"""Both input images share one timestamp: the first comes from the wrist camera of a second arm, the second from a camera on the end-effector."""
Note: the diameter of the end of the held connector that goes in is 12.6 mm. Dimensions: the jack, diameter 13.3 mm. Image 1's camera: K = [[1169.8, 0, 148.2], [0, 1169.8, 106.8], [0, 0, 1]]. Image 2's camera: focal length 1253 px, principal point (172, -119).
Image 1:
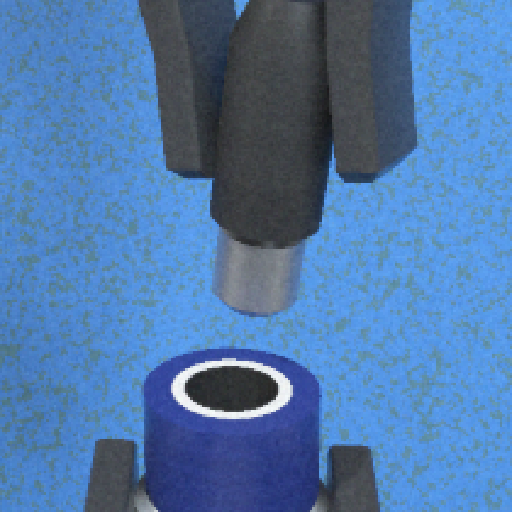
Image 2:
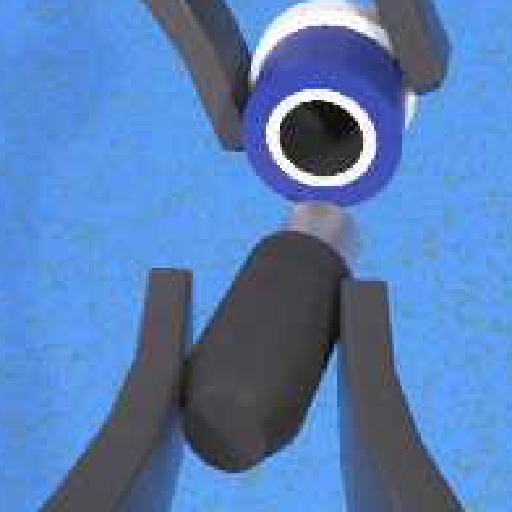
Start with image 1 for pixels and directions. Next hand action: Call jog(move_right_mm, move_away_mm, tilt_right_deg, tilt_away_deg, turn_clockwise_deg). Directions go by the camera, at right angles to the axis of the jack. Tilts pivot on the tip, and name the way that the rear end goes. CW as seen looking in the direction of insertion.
jog(-3.0, -10.7, -6, 6, 0)
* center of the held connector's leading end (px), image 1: (253, 301)
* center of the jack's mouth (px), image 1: (231, 388)
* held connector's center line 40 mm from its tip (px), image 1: (288, 42)
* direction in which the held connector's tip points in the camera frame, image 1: [-0.09, 0.93, 0.37]
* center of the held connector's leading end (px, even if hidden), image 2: (324, 233)
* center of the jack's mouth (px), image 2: (320, 138)
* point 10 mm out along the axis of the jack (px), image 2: (313, 172)
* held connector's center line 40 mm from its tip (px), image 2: (241, 396)
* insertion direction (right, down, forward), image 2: [0.22, -0.31, 0.93]
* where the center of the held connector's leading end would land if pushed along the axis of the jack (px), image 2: (330, 202)
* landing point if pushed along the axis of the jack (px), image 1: (252, 353)
